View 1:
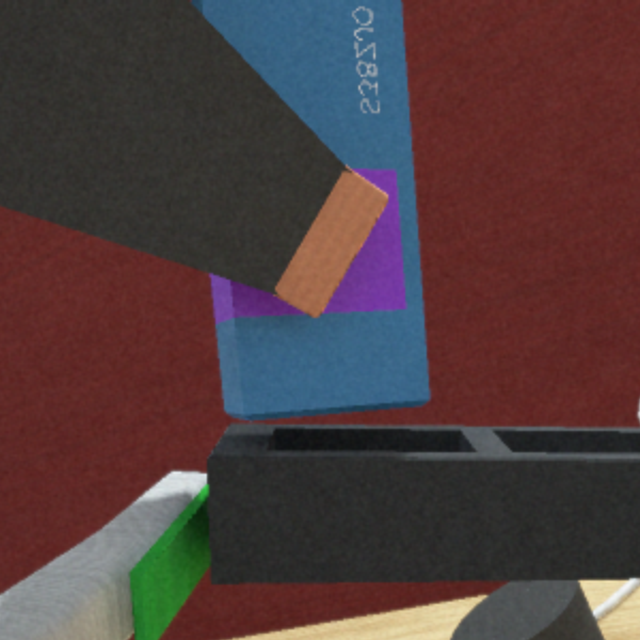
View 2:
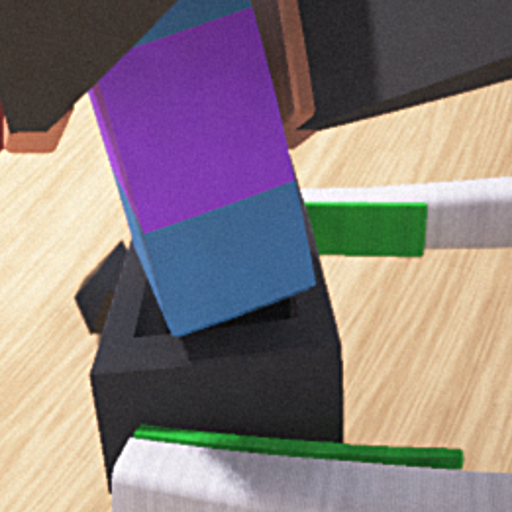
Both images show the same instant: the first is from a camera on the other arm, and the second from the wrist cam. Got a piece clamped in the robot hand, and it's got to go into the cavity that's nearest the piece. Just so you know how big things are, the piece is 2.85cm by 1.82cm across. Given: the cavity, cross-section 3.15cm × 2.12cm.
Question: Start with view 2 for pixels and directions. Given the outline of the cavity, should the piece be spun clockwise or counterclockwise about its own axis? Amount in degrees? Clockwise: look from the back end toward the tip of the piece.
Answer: 15 degrees clockwise
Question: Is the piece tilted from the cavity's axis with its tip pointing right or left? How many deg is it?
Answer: 6 degrees right
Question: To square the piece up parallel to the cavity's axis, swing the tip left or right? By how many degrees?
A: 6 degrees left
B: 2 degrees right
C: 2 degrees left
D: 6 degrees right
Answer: A
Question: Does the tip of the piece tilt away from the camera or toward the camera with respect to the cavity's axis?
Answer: Away
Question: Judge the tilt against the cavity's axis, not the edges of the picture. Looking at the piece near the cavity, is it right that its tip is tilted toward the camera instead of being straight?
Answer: No
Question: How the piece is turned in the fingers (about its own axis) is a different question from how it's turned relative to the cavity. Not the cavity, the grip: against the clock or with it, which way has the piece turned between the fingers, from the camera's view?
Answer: with
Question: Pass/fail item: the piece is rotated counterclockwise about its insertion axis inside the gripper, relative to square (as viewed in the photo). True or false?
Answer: False
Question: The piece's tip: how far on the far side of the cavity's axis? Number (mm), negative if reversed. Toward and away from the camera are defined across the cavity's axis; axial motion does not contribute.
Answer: -7.1
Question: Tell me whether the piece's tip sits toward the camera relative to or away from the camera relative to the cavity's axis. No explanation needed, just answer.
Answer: Toward
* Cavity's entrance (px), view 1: (370, 439)
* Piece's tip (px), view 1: (325, 411)
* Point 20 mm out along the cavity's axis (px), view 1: (371, 312)
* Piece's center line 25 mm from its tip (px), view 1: (311, 248)
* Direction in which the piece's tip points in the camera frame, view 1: [0.07, 0.99, 0.16]
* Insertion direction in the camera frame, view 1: [-0.03, 0.97, 0.24]
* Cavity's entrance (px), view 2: (217, 277)
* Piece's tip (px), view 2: (216, 269)
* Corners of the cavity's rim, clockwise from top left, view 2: (153, 246), (283, 227), (298, 317), (133, 337)
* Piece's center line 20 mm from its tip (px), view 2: (181, 131)
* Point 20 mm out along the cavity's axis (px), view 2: (198, 144)
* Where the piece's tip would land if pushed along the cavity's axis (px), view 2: (220, 298)
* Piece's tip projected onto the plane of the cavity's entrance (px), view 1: (326, 439)
